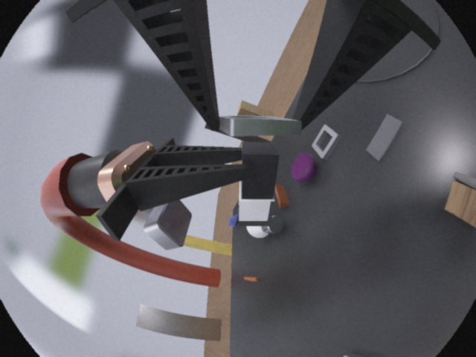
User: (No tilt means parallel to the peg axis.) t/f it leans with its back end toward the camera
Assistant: false
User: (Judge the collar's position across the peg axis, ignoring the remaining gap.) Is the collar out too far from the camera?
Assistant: No
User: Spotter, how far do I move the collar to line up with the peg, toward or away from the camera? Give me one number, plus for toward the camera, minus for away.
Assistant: -10.6 mm
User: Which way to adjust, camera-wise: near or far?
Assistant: Far.
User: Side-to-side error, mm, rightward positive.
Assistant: -3.0 mm
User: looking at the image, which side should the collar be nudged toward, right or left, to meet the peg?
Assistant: right
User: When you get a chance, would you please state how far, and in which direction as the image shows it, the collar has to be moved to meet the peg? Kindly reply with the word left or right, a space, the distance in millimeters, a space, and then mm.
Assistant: right 3.0 mm
